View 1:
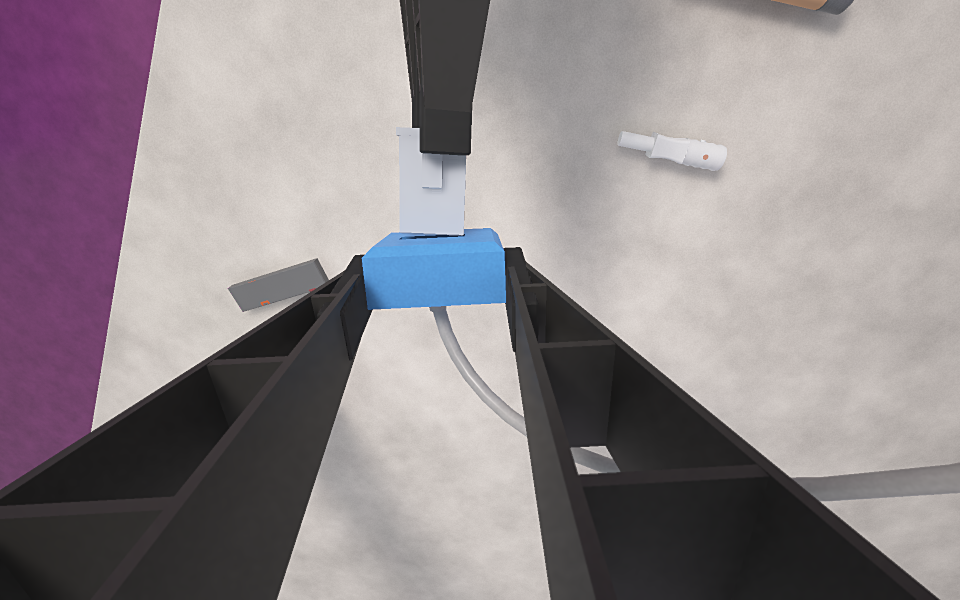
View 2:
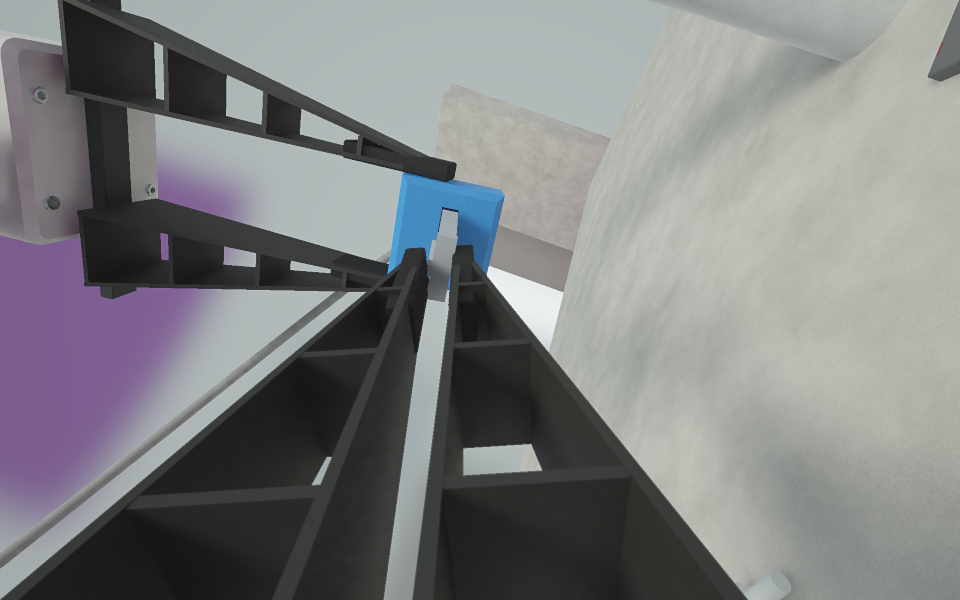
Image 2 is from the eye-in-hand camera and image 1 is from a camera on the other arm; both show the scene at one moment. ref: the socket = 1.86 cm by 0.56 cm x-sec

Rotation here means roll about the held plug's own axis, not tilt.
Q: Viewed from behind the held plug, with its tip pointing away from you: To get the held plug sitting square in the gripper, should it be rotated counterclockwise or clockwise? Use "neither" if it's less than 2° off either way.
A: counterclockwise
